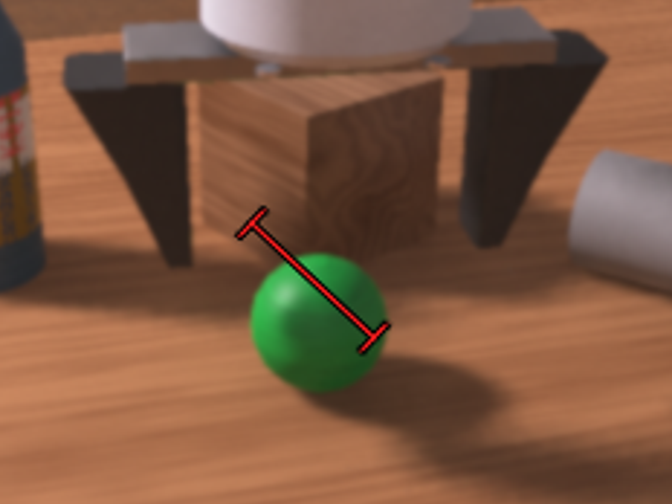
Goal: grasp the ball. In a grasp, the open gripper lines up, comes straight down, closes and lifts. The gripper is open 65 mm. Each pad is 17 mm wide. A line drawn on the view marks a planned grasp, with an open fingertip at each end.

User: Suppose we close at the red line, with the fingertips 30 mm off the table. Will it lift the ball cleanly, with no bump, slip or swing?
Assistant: No
